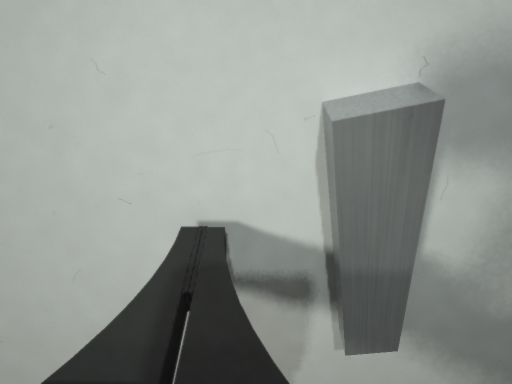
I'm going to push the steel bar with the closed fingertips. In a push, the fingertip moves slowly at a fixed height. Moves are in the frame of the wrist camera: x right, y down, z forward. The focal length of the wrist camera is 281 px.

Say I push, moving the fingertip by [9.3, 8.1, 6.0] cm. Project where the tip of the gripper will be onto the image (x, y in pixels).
[379, 355]

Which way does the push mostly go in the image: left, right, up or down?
right

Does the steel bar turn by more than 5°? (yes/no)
yes

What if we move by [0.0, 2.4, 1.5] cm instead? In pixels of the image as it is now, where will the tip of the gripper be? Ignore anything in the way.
[210, 285]
